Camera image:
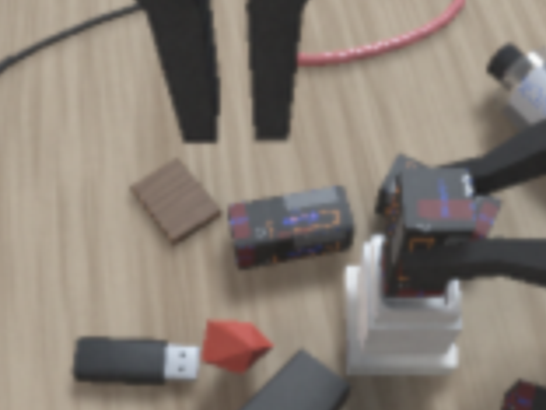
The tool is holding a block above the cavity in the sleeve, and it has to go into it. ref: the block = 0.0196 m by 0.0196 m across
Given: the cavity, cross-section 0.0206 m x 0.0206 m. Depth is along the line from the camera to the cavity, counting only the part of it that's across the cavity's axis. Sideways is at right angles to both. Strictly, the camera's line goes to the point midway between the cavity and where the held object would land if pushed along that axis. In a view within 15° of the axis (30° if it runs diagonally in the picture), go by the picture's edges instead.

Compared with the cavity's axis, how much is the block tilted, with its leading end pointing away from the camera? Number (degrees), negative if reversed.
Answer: -1
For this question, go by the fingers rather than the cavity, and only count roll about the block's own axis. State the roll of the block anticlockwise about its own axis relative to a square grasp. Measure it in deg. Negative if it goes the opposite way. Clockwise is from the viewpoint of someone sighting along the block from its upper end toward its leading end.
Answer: 0
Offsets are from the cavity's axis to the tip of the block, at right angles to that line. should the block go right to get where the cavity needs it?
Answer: yes
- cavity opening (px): [416, 274]
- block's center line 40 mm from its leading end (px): [434, 206]
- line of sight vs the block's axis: 28 deg
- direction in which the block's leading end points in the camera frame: [-0.01, 0.38, 0.93]
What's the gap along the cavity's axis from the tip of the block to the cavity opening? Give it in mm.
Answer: Hard to tell at this size: roughly 0 to 10 mm. A closer look would help.
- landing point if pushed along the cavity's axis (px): [410, 274]
